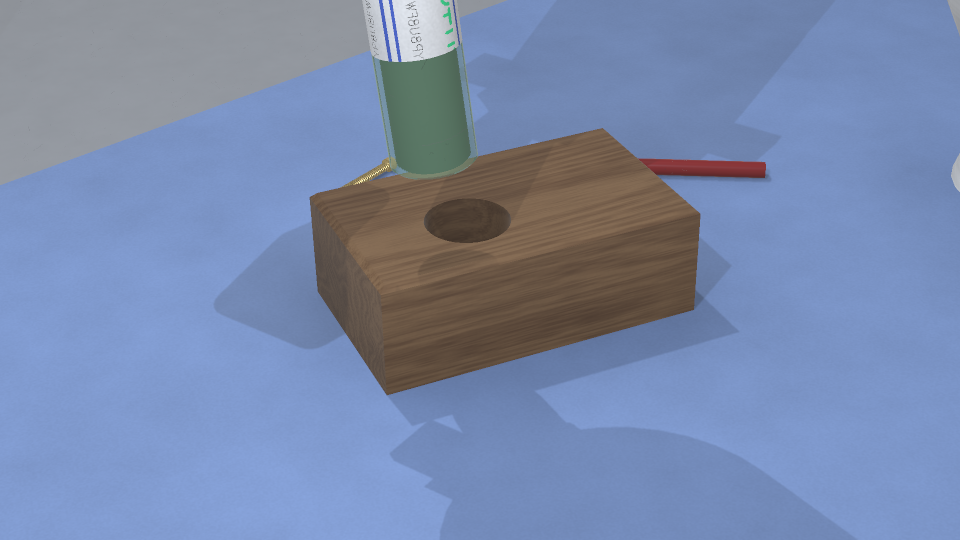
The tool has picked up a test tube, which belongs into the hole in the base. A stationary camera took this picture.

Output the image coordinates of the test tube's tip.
(434, 162)
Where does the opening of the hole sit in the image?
(467, 220)
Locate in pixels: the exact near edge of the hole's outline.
(468, 242)
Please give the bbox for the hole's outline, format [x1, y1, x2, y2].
[423, 198, 511, 242]
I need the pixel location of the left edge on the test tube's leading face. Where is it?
(395, 167)
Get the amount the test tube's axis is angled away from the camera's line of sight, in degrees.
66.8
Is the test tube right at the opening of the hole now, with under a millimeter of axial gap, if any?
no
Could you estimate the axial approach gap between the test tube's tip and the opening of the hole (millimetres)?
27.0
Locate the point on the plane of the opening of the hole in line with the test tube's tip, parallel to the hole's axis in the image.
(437, 252)
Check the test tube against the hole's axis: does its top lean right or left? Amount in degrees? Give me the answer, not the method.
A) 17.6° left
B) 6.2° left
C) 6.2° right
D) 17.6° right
B
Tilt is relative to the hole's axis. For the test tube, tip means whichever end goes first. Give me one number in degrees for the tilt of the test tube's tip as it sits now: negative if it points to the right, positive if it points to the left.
-6.2°
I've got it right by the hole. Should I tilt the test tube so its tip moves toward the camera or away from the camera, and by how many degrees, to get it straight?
Tip away from the camera, 5.1°
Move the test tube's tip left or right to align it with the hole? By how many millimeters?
8.3 mm right
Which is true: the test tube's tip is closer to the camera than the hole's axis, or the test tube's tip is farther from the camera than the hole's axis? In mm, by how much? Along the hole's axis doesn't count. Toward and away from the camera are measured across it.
16.2 mm closer
